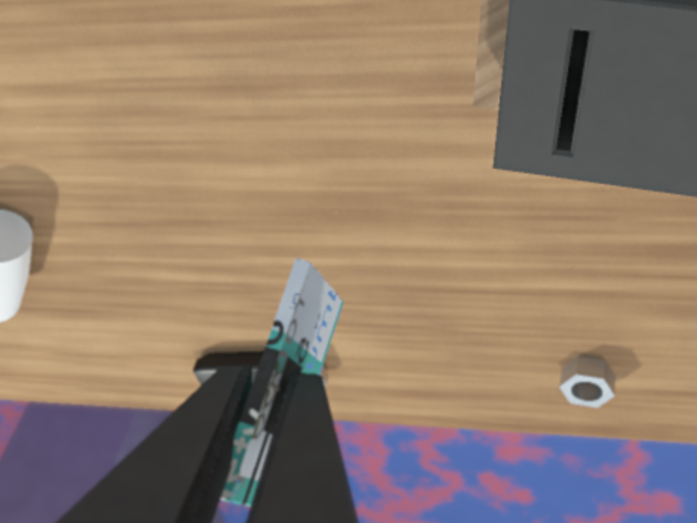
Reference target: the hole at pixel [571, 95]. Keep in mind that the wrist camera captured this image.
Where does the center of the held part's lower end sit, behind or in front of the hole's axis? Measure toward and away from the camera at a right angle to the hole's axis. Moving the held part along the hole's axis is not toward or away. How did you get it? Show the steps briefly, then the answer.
Leading end at [321, 280], hole at [571, 95]
Gap along the axis ≈ 41.2 mm
Pushed straight in, it lands at [380, 99]
Its miss has a component of 45.5 px away from the viewer
Scale that way ≈ 4.81 px/mm
Offset = 45.5 / 4.81 = 9.5 mm
=> Behind
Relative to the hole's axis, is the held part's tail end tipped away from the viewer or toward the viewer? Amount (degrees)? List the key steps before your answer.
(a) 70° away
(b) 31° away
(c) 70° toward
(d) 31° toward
If it were straight, the held part would be seen about 50° from end-on
It's seen about 81° from end-on
Its tail end leans 81 - 50 = 31° away from the viewer, so its leading end points toward the viewer
=> b
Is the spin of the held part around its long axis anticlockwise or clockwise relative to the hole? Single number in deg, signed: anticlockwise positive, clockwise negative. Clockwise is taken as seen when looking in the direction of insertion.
1
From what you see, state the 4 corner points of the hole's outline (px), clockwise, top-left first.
[573, 31], [589, 33], [570, 154], [555, 152]
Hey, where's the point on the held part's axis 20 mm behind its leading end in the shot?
[275, 418]
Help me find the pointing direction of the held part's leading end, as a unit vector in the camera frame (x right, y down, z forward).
[0.31, -0.92, 0.24]
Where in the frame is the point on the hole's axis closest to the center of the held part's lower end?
[545, 286]
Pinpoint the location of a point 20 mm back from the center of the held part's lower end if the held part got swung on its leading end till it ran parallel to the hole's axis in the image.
[285, 394]
